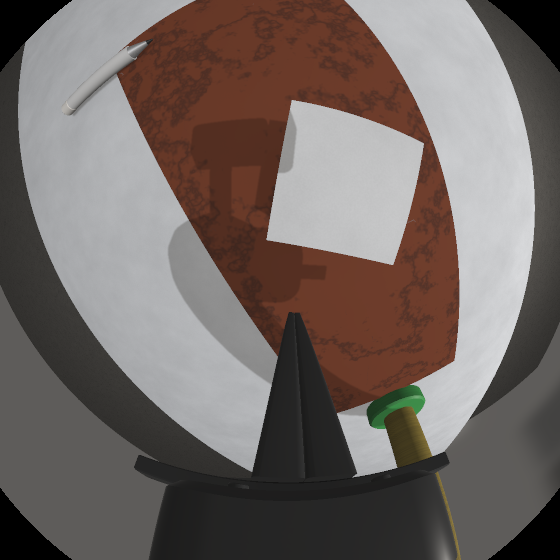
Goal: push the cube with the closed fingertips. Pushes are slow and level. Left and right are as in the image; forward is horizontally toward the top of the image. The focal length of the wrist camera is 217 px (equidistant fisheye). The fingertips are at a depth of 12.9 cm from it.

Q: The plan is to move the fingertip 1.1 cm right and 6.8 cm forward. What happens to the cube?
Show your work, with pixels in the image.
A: The push goes from [293, 320] to [319, 204].
In the image, it goes mostly up.
The center of mass is at [335, 183]. Projected to the push's height, it's at [343, 184].
The push's line passes left of the center of mass.
Pushing up, left of the center of mass, turns it clockwise.
Answer: It slides, and turns clockwise by about 10° (seen from above).
